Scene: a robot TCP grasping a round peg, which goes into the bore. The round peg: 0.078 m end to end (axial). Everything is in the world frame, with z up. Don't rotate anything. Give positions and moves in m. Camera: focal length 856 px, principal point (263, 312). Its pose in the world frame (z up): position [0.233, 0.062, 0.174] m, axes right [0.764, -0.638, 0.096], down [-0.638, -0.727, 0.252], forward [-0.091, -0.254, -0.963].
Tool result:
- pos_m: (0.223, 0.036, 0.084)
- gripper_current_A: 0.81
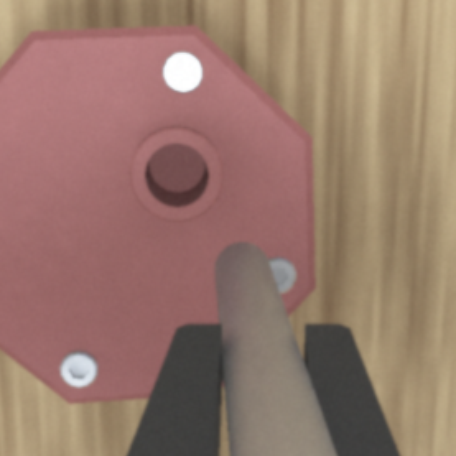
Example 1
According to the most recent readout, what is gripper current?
0.81 A
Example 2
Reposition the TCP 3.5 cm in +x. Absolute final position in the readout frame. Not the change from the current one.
(0.258, 0.036, 0.084)
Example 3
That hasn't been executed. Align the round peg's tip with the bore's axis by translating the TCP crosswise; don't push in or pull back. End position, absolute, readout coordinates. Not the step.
(0.224, 0.052, 0.084)
